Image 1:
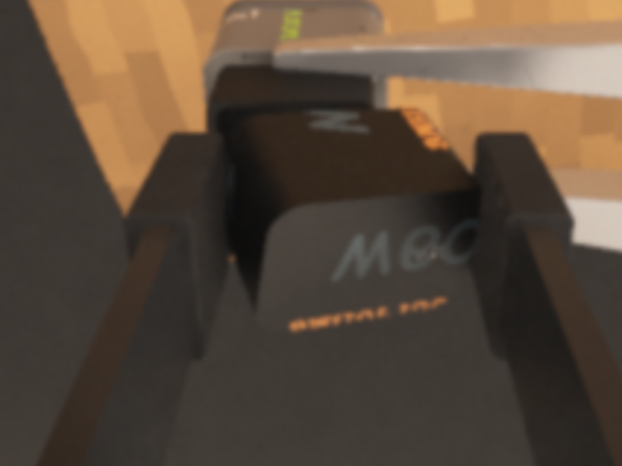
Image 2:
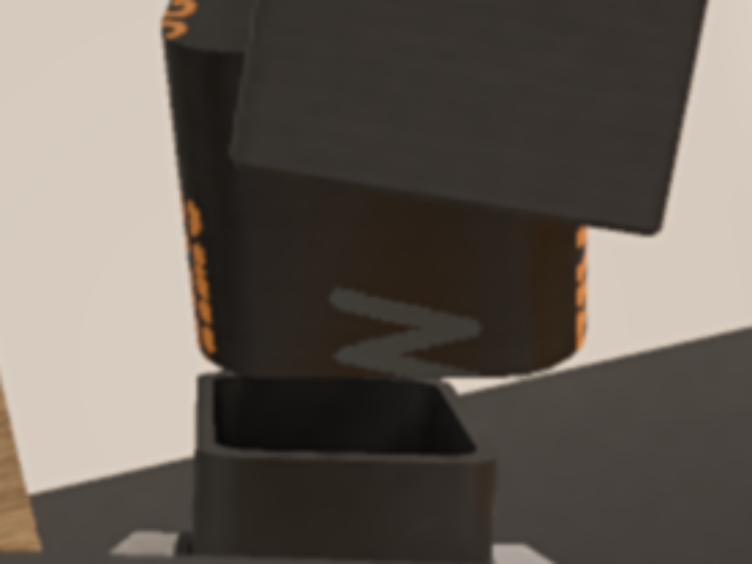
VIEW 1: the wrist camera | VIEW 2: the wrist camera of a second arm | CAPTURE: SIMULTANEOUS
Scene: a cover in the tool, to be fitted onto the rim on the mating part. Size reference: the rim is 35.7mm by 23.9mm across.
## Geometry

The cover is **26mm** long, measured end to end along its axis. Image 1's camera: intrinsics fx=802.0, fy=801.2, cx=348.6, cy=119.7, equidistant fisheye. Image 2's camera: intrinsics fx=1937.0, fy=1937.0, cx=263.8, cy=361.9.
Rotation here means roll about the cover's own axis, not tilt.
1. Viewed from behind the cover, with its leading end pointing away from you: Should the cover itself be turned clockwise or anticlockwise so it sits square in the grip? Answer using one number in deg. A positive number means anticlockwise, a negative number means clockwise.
11
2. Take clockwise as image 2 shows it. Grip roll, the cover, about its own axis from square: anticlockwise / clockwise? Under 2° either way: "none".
clockwise
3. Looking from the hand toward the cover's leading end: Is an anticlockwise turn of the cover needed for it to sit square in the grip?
yes
